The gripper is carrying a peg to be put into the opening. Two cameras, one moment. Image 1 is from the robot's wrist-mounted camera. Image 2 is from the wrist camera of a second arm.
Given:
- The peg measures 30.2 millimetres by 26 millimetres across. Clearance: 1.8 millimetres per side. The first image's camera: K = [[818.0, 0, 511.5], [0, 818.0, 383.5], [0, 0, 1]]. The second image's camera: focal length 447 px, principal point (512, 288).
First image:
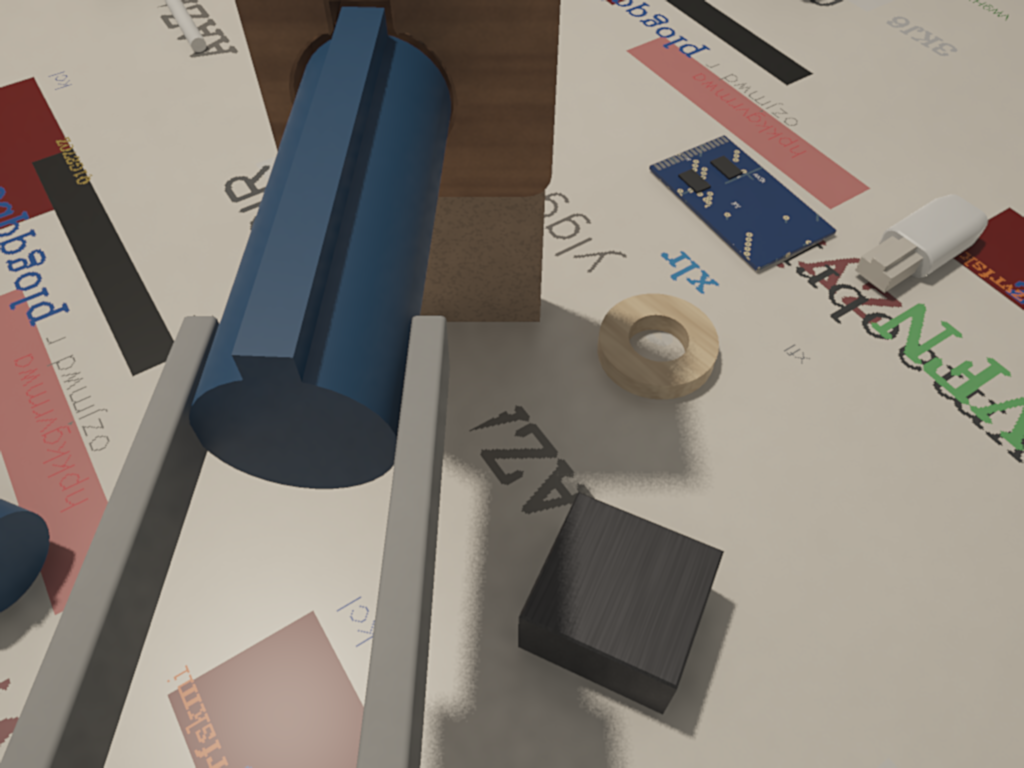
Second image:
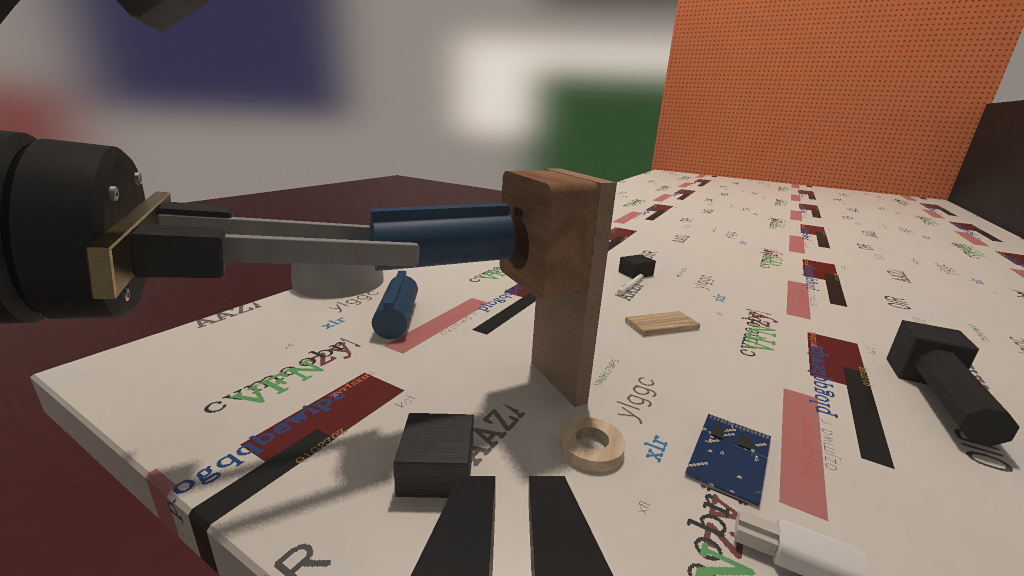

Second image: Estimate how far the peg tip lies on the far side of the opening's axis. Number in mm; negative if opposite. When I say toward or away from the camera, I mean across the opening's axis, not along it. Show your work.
The second image: tip at (505, 235), opening at (515, 242)
The first image: tip at (377, 100), opening at (374, 100)
Let g be the gap along the axis, d the offset away from the second image's camera, and s the offset downward in the second image
s ≈ -4.4 mm
In the second image it looks 5.1 mm out along the axis: 0.9 g + 0.44 d = 5.1
In the first image it looks 0.6 mm across the axis (right is positive): -0.84 d + 0.54 s = 0.6
Solving: g = 7.4 mm, d = -3.5 mm
Final answer: -3.5

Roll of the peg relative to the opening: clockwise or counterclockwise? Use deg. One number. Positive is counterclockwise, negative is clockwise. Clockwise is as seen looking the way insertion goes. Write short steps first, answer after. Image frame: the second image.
Across its tip, its midline runs from (504, 261) to (507, 208)
Matched to the opening, that would run from (504, 261) to (507, 208)
So it's rolled about 0°
Final answer: 0

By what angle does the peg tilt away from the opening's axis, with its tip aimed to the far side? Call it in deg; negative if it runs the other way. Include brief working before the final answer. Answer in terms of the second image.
If it were straight, the peg would be seen about 65° from end-on
It's seen about 68° from end-on
Its rear end leans 68 - 65 = 3° to the far side, so its tip points to the near side
Final answer: -3

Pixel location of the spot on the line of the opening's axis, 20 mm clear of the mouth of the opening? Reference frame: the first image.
(362, 170)

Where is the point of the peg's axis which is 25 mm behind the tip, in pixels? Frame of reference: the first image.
(354, 196)

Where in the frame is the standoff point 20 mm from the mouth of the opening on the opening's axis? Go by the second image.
(483, 245)

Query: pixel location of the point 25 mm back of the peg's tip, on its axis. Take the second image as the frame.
(462, 238)

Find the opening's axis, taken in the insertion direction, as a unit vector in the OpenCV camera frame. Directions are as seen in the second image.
[0.90, -0.12, 0.43]

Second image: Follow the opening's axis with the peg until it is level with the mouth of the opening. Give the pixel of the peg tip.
(517, 234)

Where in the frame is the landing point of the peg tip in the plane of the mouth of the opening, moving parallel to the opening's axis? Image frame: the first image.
(381, 75)

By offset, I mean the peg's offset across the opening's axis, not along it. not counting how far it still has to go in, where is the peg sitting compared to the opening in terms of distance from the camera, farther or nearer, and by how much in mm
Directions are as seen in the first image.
nearer, 5.6 mm

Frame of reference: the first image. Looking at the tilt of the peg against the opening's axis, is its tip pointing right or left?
Right

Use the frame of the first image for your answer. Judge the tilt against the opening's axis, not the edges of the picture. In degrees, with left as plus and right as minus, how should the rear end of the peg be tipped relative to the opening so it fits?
-3°
